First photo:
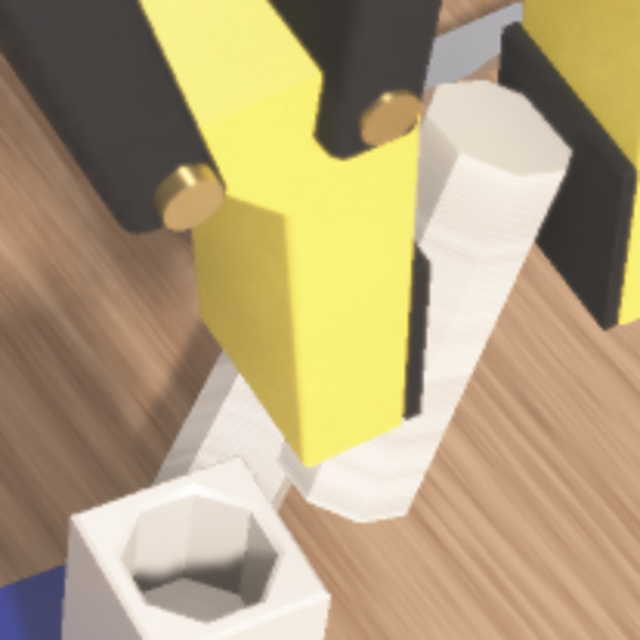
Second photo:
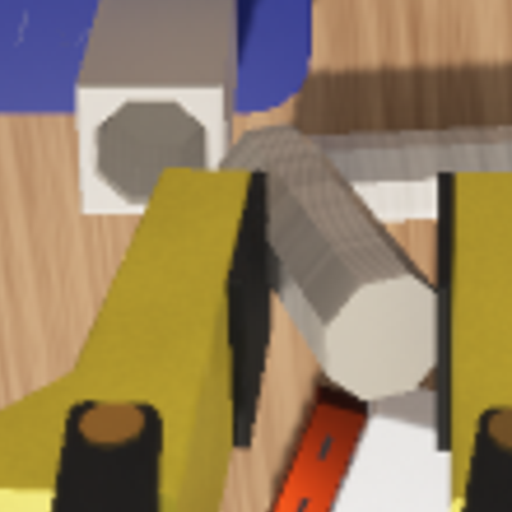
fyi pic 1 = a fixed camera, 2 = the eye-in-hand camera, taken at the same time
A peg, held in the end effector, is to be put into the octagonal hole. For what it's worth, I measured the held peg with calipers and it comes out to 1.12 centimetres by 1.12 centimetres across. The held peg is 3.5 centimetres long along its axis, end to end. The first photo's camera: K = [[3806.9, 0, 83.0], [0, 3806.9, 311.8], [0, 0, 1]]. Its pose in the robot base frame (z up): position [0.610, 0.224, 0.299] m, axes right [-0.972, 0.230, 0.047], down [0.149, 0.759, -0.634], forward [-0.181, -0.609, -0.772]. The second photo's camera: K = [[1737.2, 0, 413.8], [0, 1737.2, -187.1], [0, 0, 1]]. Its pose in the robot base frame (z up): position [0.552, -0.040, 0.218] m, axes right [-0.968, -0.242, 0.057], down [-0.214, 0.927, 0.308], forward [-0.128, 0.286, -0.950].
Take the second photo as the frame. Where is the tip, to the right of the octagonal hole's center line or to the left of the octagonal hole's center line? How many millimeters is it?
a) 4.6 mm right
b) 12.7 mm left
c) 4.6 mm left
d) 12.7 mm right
d
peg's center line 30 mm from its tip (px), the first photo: (476, 183)
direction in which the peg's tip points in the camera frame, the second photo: [-0.37, -0.21, 0.91]
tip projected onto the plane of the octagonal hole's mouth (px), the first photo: (341, 505)
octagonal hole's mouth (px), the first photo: (200, 553)
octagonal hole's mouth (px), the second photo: (151, 151)

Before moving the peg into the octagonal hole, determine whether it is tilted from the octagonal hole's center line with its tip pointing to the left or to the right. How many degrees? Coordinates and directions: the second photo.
left, 17°

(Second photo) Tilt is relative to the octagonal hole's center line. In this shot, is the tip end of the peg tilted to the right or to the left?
It's tilted to the left.
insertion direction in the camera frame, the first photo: [-0.05, 0.63, 0.77]
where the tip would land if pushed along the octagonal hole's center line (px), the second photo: (270, 154)
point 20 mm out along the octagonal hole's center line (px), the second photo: (133, 252)
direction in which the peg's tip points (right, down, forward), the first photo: [-0.29, 0.76, 0.59]
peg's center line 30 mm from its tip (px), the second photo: (366, 309)
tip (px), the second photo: (269, 175)
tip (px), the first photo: (346, 472)

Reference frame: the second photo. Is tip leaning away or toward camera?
away
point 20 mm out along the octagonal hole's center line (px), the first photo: (218, 400)
